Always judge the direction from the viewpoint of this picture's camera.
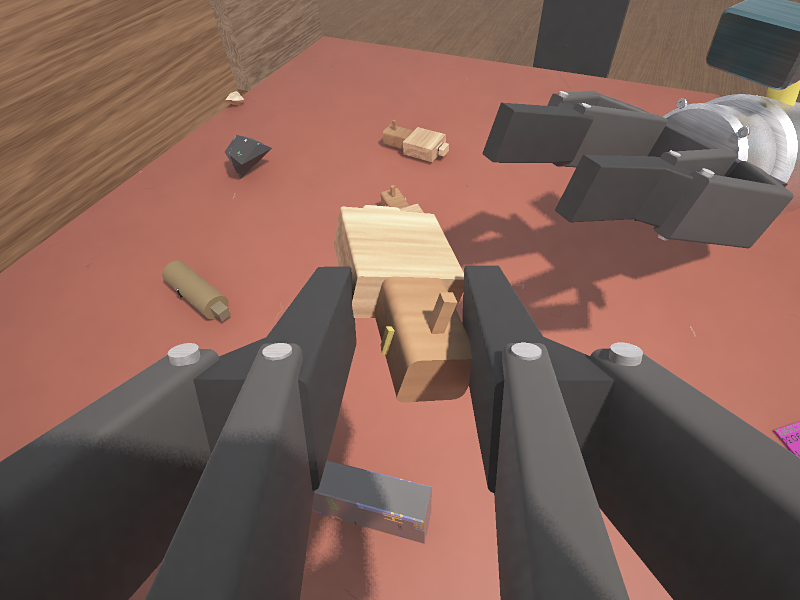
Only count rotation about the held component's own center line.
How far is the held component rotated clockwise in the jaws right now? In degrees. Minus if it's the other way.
16

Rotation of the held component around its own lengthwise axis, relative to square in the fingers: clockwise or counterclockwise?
Clockwise
